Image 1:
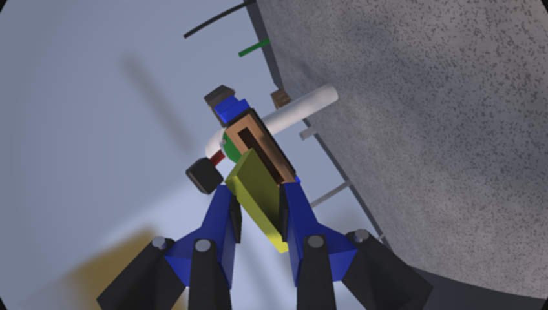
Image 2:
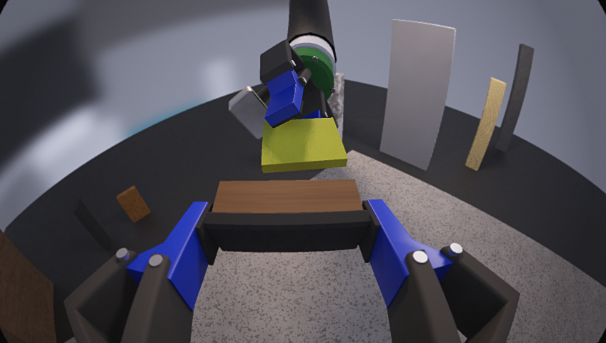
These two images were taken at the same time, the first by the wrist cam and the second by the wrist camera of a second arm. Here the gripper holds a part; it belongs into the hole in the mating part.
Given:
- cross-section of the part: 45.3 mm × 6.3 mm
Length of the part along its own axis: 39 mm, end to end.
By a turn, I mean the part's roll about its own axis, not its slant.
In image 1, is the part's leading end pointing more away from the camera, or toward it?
Away

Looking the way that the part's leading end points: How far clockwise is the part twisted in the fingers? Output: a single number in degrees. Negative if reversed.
-30

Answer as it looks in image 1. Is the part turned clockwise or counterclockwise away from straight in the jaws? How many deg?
Counterclockwise, 30°

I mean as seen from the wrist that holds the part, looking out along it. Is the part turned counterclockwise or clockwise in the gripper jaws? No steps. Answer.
Counterclockwise
